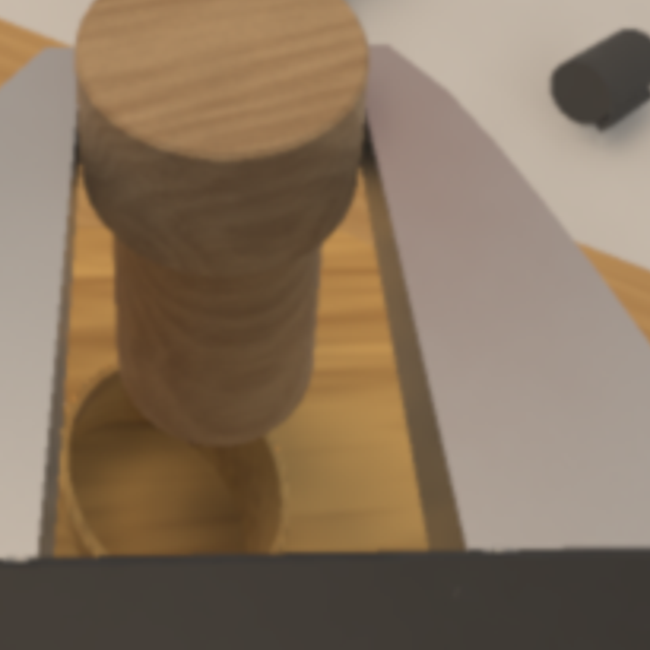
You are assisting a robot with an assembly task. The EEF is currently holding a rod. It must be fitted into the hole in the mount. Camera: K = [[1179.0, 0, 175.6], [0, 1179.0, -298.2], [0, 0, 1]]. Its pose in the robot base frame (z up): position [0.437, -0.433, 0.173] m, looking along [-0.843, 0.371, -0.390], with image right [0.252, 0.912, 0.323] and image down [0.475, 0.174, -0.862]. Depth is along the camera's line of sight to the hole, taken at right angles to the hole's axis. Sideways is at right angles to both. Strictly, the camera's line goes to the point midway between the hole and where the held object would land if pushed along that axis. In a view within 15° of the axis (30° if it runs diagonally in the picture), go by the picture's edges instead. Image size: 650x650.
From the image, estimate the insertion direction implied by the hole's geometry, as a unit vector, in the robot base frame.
[0.00, 0.00, -1.00]

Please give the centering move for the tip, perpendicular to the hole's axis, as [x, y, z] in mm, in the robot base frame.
[6.8, -2.9, 0.0]

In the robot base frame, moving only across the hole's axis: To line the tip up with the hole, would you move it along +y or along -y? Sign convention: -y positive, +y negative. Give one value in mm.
3

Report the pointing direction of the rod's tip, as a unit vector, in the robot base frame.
[0.05, 0.32, -0.95]

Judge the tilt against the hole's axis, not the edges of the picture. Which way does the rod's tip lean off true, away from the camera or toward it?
Away

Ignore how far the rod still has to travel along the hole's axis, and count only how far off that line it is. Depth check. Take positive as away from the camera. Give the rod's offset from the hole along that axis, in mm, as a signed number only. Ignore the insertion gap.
+7

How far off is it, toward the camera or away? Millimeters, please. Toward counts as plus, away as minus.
-7 mm

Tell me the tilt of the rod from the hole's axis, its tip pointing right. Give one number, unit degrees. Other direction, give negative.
16.0

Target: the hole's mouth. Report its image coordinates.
(176, 469)

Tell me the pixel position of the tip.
(215, 356)

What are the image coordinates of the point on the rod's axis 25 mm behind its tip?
(217, 230)

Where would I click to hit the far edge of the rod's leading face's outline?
(246, 289)

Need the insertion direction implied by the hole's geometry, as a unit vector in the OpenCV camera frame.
[-0.32, 0.86, 0.39]

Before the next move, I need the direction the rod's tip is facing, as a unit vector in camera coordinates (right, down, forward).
[0.00, 0.90, 0.44]

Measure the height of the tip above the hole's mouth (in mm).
14

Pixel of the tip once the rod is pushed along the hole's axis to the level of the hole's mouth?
(182, 418)

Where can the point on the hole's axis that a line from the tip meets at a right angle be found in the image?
(209, 405)
